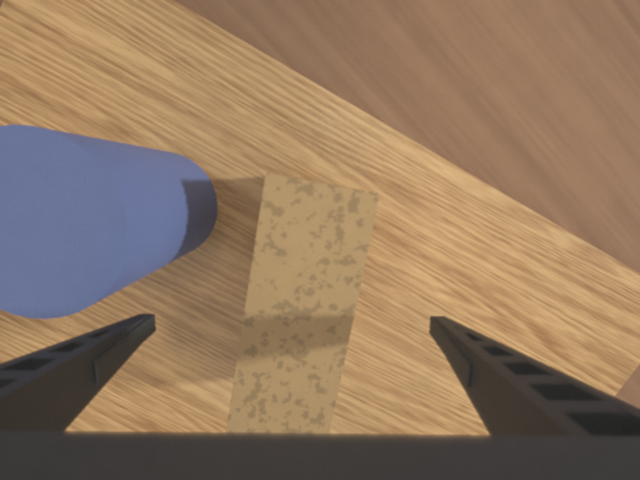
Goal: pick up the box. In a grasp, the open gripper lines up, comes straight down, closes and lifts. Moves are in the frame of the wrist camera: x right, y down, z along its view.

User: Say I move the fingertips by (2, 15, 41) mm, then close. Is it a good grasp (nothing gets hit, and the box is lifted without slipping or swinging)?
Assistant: Yes

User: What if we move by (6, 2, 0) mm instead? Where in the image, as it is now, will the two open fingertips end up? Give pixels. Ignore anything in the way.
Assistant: (172, 327) and (445, 329)
